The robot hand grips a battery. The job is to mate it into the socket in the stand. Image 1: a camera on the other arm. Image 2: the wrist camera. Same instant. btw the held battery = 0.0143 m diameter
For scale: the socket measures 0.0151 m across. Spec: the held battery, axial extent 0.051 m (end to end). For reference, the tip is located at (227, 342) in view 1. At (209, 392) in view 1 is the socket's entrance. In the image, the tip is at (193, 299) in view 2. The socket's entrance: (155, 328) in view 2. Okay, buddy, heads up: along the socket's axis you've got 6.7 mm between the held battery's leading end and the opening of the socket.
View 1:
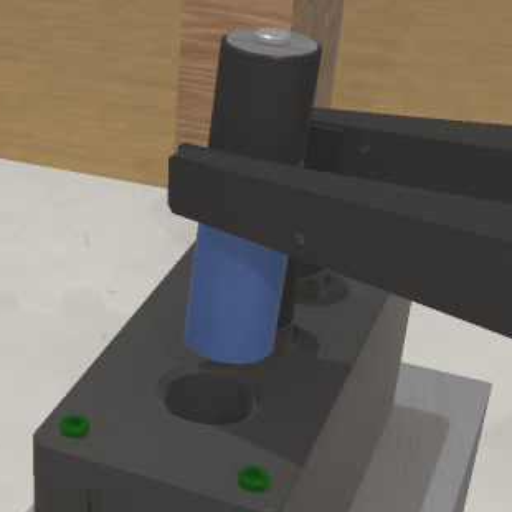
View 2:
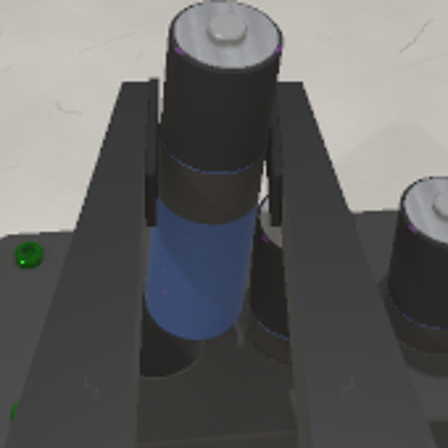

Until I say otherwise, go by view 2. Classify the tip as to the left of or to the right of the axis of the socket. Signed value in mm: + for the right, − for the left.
+6
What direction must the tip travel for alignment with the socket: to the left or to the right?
Left
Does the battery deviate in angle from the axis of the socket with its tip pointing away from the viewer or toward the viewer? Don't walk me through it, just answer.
Away
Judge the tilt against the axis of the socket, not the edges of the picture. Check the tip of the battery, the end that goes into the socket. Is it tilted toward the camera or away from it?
Away from it
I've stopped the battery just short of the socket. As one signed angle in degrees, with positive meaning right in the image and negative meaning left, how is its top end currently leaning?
3.1°
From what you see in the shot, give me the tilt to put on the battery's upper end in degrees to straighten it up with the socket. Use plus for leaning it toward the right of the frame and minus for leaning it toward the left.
-3.1°
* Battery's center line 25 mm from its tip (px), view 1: (248, 202)
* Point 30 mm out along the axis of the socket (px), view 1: (222, 227)
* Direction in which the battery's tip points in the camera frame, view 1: [-0.03, 0.88, 0.48]
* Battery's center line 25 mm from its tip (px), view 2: (208, 177)
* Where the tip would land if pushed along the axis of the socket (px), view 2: (192, 329)
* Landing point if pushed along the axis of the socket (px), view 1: (224, 377)
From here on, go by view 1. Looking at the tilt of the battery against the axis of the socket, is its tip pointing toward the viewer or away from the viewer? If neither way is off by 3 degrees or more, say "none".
none
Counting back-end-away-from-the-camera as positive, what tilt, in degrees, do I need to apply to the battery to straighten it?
-2.2 degrees
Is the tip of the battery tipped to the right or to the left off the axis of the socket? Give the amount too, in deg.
2.7 degrees left
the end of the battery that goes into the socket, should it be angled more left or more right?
right
